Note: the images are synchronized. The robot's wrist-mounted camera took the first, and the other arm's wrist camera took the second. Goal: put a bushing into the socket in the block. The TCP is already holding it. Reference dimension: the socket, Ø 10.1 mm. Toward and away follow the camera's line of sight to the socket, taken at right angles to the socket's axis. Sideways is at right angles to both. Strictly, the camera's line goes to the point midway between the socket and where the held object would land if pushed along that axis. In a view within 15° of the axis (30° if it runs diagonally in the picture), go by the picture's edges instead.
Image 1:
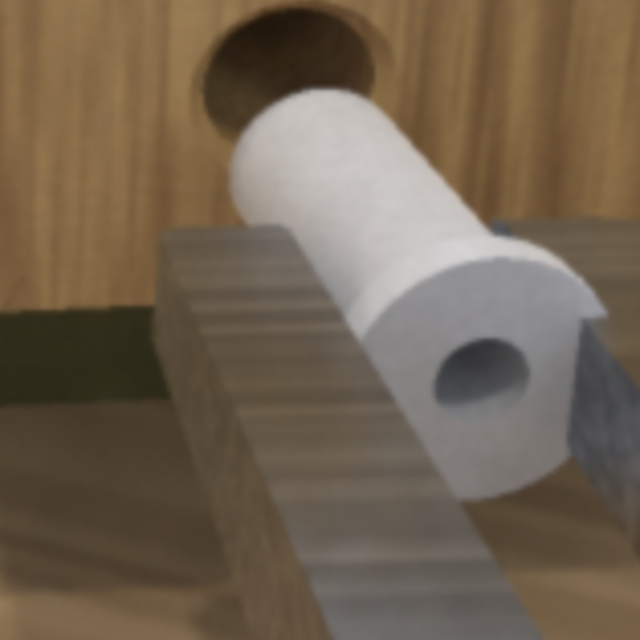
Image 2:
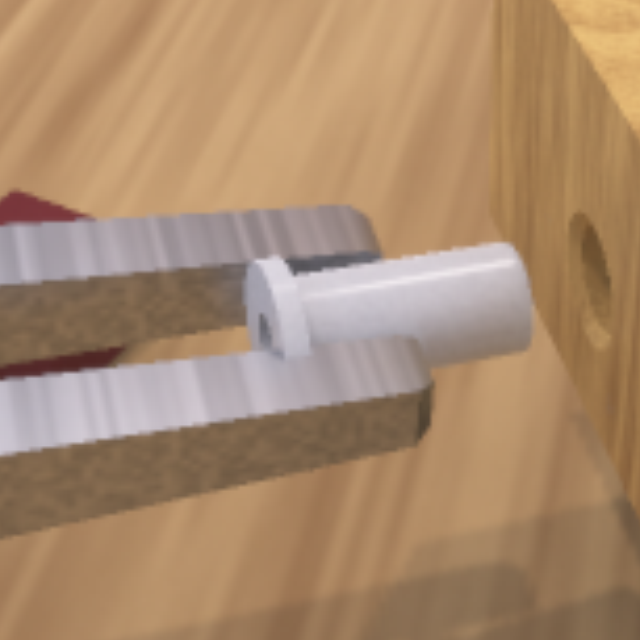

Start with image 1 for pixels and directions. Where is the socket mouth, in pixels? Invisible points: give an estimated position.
[293, 93]
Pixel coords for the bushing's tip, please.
[314, 168]
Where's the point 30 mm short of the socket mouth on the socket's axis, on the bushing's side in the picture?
[475, 419]
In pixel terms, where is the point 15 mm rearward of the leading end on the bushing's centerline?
[425, 309]
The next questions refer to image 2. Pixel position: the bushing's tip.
[512, 297]
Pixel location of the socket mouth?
[589, 280]
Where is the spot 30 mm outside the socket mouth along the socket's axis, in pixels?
[240, 344]
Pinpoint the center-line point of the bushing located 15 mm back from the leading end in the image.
[342, 327]
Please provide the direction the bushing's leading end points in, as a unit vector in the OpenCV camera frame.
[0.90, -0.15, 0.42]
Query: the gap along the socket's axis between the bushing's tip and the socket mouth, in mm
7
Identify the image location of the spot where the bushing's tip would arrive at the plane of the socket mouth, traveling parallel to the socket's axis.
[586, 283]
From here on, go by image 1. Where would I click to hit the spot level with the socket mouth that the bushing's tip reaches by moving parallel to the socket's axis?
[281, 106]
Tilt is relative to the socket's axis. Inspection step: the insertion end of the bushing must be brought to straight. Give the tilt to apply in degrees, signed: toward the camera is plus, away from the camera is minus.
2°
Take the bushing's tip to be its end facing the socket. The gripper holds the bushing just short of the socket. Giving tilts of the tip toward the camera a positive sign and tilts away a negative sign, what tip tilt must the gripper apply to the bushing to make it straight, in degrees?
+2°
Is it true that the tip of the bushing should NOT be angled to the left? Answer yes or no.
yes
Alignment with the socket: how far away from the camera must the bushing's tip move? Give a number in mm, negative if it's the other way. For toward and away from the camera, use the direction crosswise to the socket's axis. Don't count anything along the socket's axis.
0
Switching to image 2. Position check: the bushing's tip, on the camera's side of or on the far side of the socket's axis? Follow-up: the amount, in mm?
1 mm to the far side
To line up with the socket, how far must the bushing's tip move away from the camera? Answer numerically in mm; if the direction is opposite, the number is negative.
-1
